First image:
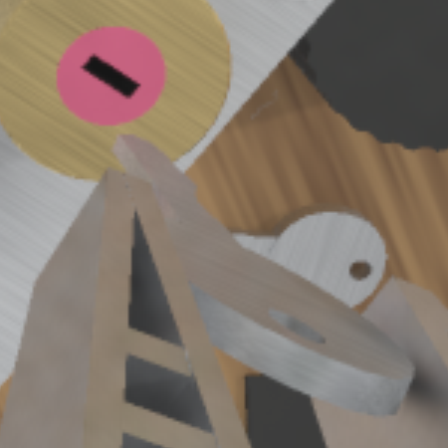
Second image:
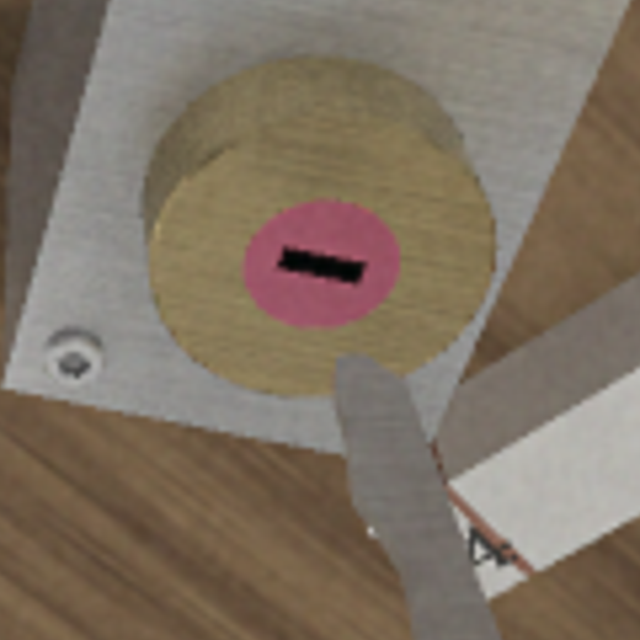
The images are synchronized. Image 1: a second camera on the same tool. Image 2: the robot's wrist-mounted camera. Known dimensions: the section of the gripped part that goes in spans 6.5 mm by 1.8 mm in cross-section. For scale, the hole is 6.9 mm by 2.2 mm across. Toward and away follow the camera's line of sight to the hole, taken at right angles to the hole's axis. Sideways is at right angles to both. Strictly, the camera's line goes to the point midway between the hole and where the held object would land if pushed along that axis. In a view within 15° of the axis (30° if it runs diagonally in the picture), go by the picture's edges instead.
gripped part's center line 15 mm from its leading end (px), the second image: [406, 529]
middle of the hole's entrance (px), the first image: [111, 76]
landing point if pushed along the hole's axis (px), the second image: [322, 256]
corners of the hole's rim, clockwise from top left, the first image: [92, 53], [140, 84], [128, 99], [81, 67]
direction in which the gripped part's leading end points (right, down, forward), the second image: [-0.06, -0.67, 0.74]
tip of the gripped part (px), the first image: [138, 146]
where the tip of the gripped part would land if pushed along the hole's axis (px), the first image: [107, 83]
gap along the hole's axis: 14.2 mm

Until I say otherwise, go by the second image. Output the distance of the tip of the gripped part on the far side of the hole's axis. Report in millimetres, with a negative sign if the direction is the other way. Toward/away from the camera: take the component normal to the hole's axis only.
-0.9

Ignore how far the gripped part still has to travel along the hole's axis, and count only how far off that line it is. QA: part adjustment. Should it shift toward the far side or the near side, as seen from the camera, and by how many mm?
Far side, 0.9 mm
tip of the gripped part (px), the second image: [349, 362]
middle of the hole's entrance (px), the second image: [321, 265]
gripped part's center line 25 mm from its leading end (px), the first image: [202, 231]
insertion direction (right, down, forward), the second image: [0.07, -0.51, 0.86]
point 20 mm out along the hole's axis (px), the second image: [359, 422]

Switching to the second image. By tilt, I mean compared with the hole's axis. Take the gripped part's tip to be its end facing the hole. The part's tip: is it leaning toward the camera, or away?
toward

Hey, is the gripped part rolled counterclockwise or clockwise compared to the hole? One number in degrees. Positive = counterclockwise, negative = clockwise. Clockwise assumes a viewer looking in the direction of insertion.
12

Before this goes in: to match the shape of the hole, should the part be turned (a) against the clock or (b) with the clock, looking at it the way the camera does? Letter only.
b

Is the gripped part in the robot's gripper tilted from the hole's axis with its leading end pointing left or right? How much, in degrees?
4° left

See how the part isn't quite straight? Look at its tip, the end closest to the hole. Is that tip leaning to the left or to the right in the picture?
Left
